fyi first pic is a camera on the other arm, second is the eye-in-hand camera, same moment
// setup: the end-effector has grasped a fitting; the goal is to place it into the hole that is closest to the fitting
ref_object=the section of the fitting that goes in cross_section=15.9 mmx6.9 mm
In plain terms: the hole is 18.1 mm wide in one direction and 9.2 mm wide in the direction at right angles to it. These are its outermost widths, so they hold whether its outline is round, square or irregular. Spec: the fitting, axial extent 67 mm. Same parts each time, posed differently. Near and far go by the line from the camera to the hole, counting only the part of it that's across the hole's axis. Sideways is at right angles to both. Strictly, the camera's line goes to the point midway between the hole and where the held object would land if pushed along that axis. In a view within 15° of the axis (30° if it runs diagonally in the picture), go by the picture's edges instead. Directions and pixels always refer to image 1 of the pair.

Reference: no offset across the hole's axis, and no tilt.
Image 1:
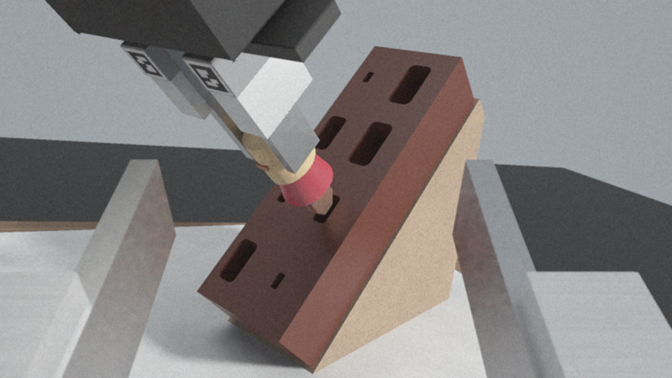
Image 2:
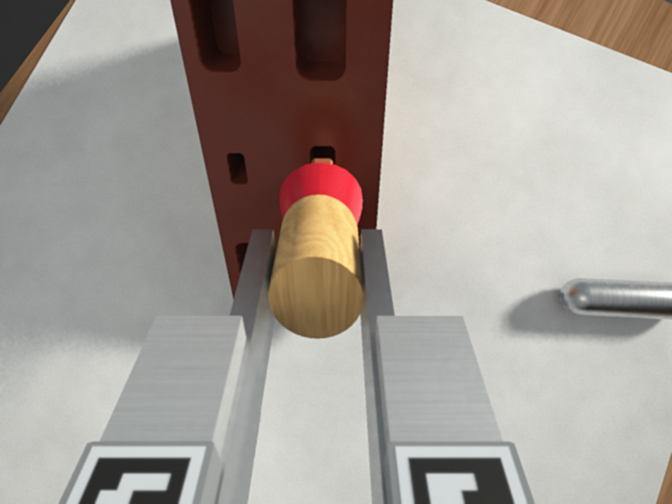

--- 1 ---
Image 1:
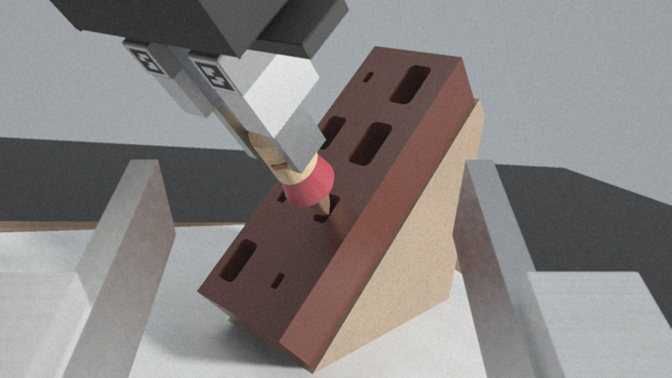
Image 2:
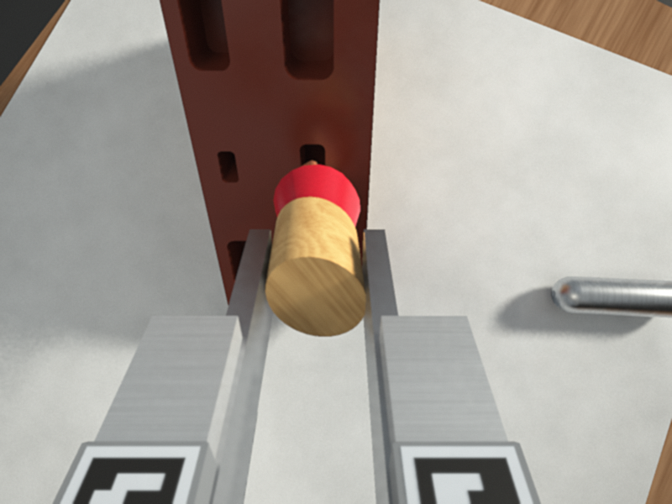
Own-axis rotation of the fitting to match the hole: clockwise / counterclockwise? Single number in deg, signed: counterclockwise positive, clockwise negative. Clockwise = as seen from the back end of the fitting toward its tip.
-31.0
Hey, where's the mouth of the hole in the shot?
(326, 208)

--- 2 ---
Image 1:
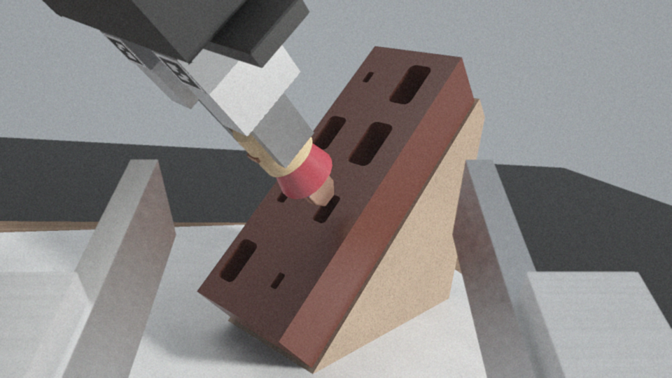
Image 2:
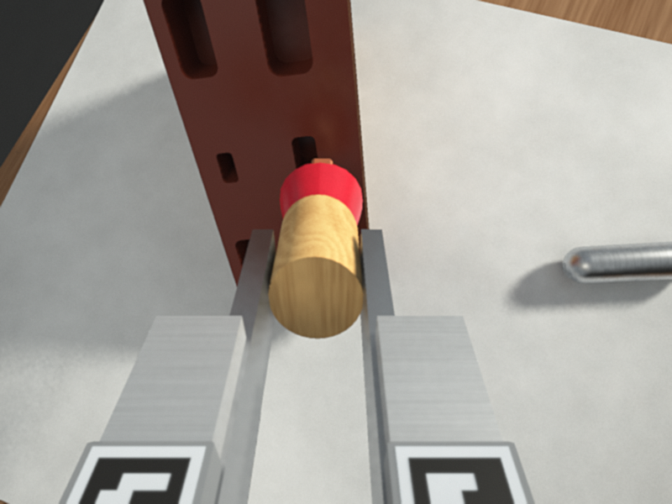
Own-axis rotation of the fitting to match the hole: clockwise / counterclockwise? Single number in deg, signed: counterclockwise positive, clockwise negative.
+6.6
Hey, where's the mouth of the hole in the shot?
(326, 208)

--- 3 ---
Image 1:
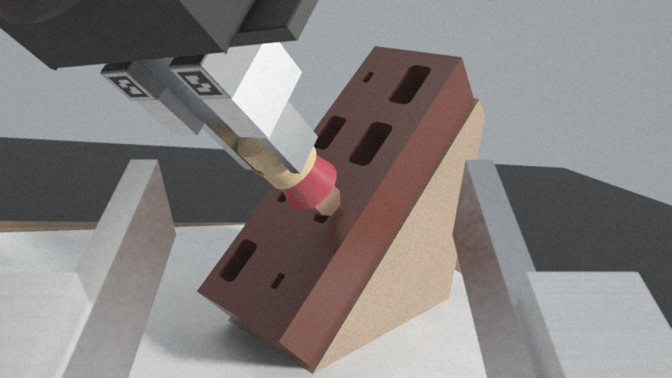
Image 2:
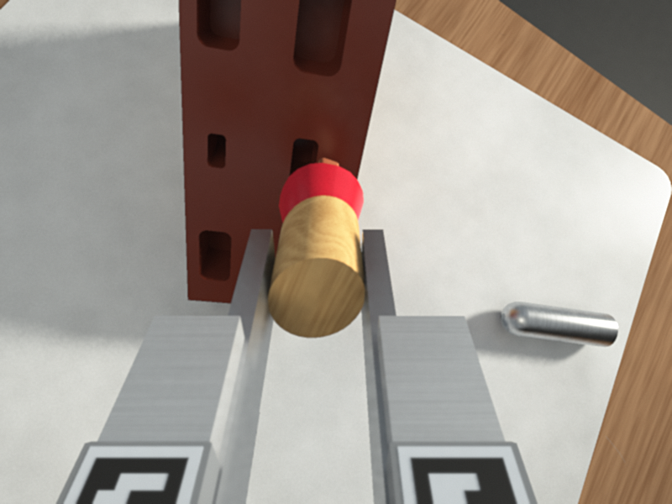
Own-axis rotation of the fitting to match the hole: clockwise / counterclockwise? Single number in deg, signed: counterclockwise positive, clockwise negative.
+10.7
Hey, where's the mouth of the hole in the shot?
(326, 208)

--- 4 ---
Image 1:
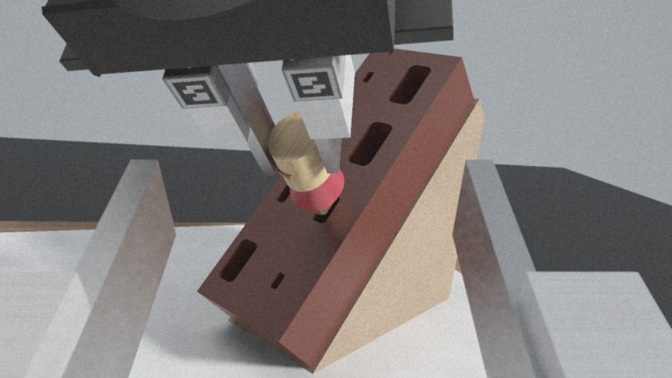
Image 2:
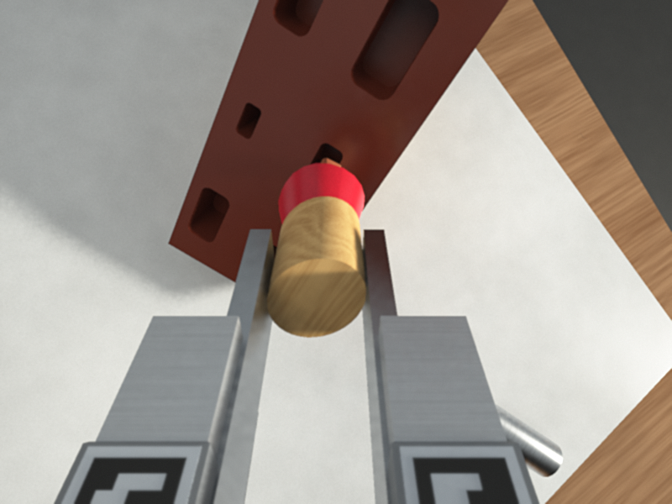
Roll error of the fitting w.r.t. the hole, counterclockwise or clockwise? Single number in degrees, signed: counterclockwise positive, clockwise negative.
-0.1
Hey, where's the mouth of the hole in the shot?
(326, 208)

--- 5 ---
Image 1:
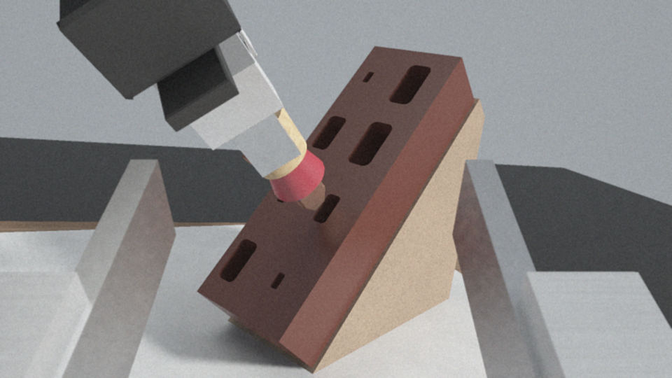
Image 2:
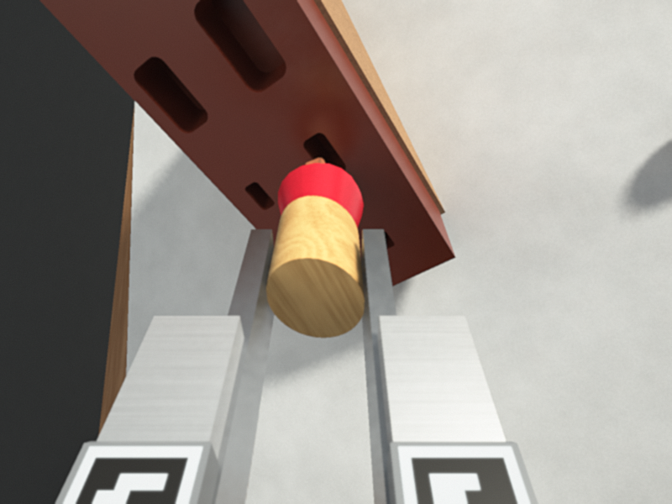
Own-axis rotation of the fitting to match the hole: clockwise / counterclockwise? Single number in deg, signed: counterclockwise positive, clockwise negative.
+10.6
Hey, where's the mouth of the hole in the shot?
(326, 208)
